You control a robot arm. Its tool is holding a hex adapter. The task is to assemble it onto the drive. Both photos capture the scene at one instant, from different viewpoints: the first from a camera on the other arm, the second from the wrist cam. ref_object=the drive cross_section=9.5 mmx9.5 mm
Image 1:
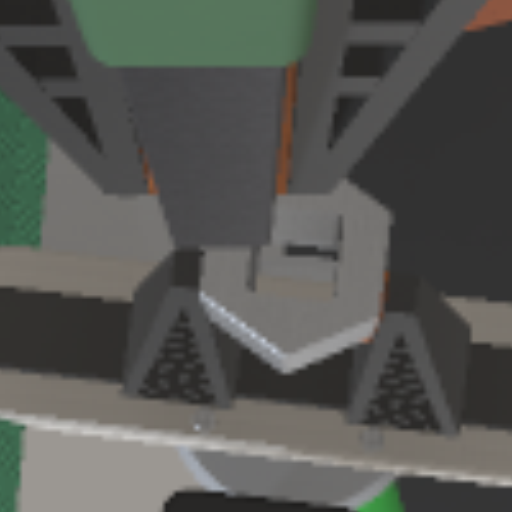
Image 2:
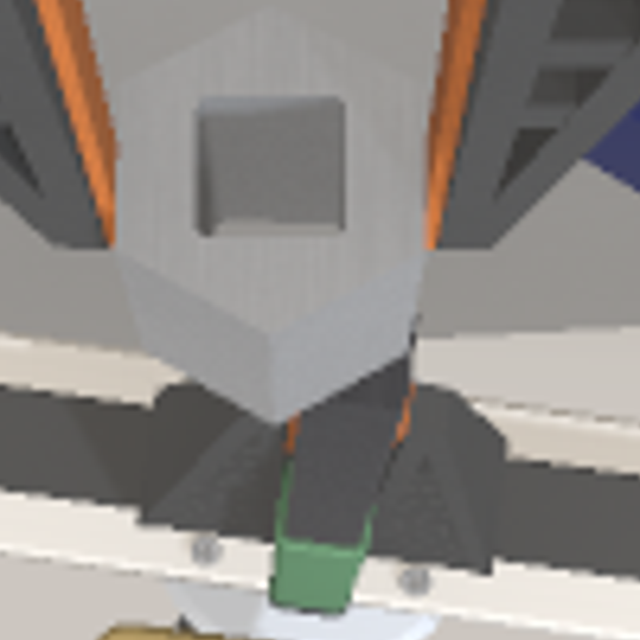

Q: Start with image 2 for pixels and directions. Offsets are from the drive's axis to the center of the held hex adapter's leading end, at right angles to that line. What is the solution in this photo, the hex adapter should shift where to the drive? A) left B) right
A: B
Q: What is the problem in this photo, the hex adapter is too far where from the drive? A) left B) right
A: A
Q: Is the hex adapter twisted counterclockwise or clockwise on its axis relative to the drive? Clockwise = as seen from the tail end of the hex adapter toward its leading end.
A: counterclockwise
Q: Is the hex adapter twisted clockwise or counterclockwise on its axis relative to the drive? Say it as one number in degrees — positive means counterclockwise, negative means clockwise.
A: 8
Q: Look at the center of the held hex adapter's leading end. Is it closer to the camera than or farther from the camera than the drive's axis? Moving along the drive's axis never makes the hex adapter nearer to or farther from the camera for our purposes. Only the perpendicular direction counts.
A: closer
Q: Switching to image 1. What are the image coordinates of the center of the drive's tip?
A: (221, 198)
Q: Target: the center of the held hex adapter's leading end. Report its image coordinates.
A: (295, 253)
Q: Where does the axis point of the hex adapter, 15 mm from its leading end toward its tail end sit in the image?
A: (295, 274)
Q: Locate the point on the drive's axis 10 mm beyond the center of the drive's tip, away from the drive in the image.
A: (223, 217)
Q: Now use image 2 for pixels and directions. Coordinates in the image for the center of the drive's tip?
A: (360, 353)
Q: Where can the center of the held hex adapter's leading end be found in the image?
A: (276, 281)
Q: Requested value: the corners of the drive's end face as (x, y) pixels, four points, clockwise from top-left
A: (315, 296), (419, 310), (406, 411), (300, 396)
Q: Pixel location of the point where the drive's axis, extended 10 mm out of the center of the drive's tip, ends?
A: (368, 317)
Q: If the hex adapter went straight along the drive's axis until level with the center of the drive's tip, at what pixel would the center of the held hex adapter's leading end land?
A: (271, 362)
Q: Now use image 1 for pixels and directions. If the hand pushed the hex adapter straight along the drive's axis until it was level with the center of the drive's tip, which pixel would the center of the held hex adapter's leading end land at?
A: (302, 218)
